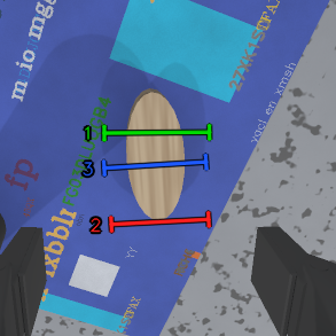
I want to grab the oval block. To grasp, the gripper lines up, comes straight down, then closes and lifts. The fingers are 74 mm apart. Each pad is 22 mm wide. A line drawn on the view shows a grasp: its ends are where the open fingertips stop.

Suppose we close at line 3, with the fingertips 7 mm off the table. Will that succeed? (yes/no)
yes
